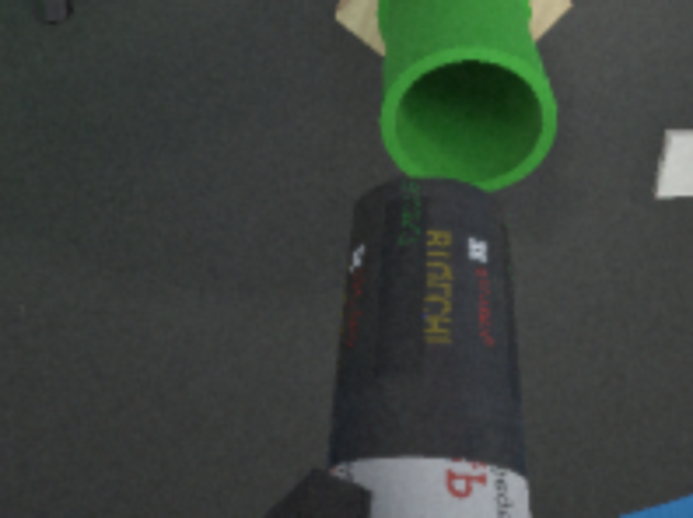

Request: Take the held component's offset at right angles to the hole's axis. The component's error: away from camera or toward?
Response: Away from the camera.
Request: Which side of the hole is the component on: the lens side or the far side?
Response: the far side
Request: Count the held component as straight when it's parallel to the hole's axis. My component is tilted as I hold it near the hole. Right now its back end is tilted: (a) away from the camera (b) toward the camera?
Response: a
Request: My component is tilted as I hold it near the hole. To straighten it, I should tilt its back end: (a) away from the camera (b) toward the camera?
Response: b
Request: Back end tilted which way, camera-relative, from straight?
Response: Away from the camera.
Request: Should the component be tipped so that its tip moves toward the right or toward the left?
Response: Its tip should move toward the left.
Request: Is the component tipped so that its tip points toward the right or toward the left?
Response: Its tip points toward the right.
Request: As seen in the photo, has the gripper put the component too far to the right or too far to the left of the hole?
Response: It has put it too far to the left.
